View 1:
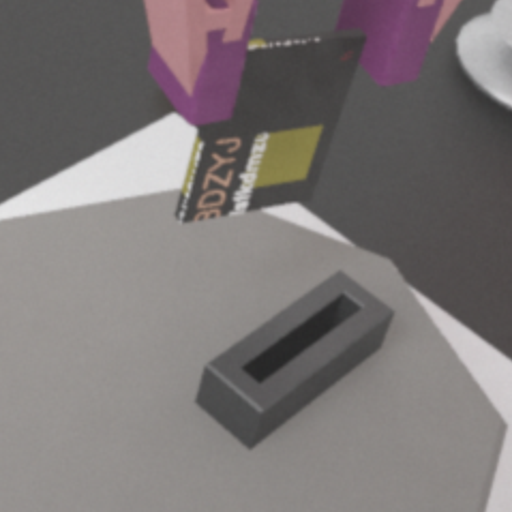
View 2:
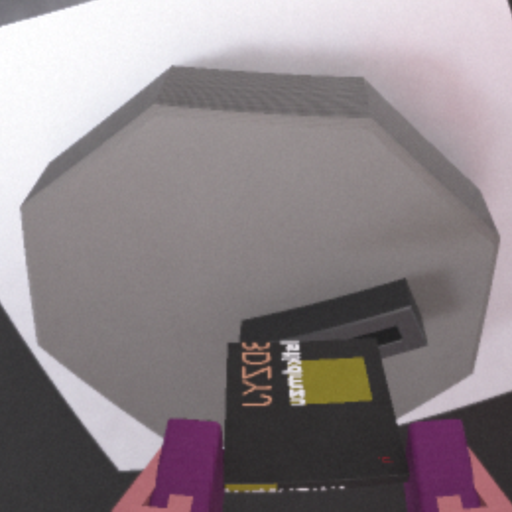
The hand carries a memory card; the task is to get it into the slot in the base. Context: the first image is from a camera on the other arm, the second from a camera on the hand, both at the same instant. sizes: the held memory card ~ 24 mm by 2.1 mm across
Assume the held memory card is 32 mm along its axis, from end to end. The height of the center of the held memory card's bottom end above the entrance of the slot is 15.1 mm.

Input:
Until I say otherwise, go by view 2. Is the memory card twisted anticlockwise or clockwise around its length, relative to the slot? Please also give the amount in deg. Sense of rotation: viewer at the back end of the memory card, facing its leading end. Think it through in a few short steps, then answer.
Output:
Across its leading end, its midline runs from (227,346) to (375,340)
Matched to the slot, that would run from (233,362) to (372,324)
So it's rolled about 19° clockwise
Answer: Clockwise, 19°
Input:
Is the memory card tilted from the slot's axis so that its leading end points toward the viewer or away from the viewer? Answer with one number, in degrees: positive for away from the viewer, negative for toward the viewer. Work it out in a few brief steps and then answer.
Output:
Leading end at (302,345)
30 mm back along its center line: (316,475)
If it were straight, that would be at (301,479)
The difference has a component of 3.2 px toward the viewer
At about 4.01 px/mm, that's 3.2 / 4.01 = 0.8 mm
Its back end leans asin(0.8 / 30) = 2° that way, so its leading end points away from the viewer
Answer: 2
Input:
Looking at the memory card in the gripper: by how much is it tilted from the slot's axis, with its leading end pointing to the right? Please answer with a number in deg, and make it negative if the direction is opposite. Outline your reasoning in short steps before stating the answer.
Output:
Leading end at (302,345)
30 mm back along its center line: (316,475)
If it were straight, that would be at (301,479)
The difference has a component of 14.5 px to the right
At about 7.67 px/mm, that's 14.5 / 7.67 = 1.9 mm
Its back end leans asin(1.9 / 30) = 4° that way, so its leading end points to the left
Answer: -4
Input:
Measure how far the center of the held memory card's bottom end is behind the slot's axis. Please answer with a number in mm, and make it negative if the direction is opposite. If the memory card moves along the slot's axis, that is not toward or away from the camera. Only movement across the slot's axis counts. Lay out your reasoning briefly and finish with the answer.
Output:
View 2: leading end at (302,345), slot at (333,351)
View 1: leading end at (243,208), slot at (303,335)
Let g be the gap along the axis, d the offset away from view 2's camera, and s the offset to the right in view 2
s ≈ -5.4 mm
In view 2 it looks -1.3 mm out along the axis: 0.68 g + 0.73 d + 0.02 s = -1.3
In view 1 it looks 15.8 mm out along the axis: 0.7 g - 0.51 d + 0.51 s = 15.8
Solving: g = 15.1 mm, d = -15.7 mm
Answer: -15.7
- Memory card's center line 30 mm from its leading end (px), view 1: (292,50)
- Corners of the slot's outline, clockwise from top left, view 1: (240,366), (344,291), (363,306), (259,382)
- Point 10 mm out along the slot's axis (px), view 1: (318,292)
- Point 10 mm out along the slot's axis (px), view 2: (335,385)
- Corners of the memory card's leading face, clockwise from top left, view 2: (227,341), (375,336), (375,345), (228,350)
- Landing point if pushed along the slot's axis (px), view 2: (302,292)
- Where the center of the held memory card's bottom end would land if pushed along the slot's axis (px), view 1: (226,275)
